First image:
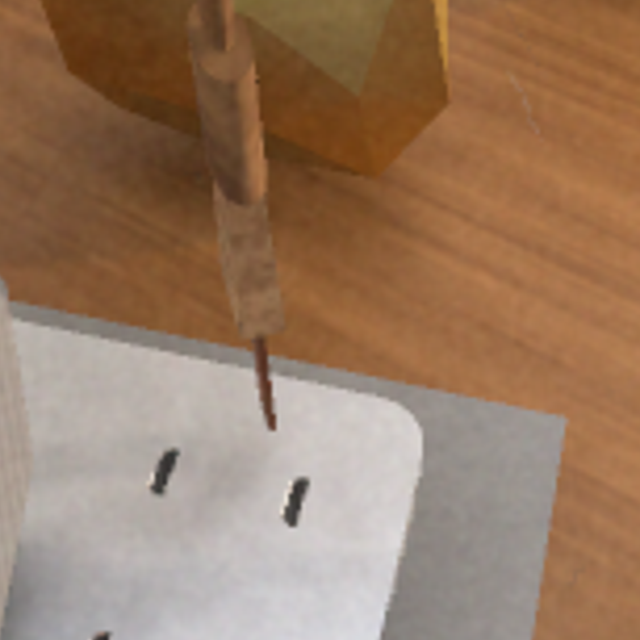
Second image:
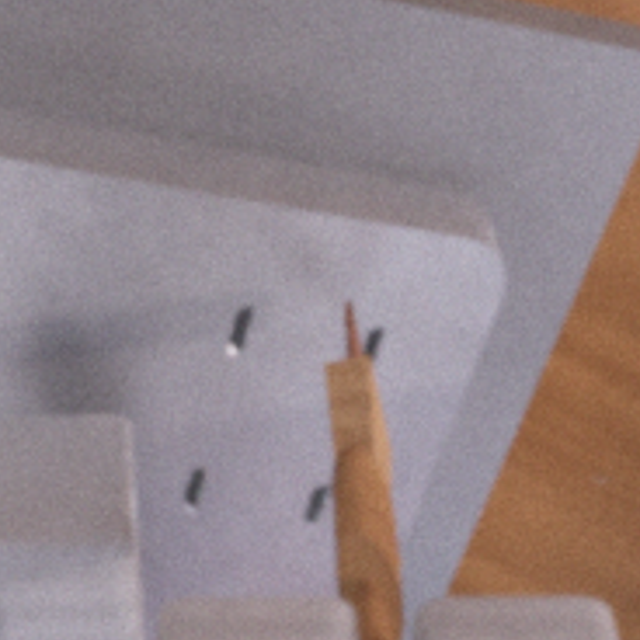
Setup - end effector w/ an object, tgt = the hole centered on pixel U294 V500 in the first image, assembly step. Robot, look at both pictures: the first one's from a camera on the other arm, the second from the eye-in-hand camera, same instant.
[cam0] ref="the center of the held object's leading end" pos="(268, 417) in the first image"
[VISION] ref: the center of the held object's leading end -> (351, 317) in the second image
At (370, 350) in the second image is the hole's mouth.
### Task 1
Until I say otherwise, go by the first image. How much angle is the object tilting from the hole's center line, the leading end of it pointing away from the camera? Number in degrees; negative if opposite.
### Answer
-7
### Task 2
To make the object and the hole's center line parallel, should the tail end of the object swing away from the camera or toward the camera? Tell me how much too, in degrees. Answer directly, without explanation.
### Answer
Toward, 7°
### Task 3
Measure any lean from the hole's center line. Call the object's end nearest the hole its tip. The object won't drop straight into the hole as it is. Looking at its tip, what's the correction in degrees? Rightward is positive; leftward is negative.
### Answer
-5°
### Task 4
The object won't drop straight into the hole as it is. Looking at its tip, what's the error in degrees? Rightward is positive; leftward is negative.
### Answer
+5°
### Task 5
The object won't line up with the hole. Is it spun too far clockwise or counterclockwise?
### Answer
It's spun 27° too far counterclockwise.
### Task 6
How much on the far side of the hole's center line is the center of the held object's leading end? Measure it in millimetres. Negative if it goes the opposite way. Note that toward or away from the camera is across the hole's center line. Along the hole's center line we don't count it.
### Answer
6
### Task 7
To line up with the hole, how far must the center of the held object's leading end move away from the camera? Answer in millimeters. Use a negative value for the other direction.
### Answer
-6
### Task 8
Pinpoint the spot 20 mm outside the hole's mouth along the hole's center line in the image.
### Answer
(300, 340)
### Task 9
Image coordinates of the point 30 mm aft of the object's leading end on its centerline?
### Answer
(228, 107)
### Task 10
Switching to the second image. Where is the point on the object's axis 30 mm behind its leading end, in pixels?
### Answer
(367, 547)
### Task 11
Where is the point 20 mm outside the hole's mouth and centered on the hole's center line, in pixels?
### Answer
(407, 515)
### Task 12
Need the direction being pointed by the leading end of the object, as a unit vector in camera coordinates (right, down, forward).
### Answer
[0.00, -0.61, 0.79]
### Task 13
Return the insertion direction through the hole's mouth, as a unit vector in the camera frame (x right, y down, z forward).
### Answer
[-0.09, -0.69, 0.71]
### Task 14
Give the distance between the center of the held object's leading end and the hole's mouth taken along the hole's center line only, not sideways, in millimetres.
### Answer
3 mm
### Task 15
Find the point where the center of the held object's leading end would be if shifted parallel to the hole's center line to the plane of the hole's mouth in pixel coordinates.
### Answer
(346, 293)
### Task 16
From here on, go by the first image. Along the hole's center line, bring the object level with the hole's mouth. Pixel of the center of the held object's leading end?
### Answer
(268, 441)
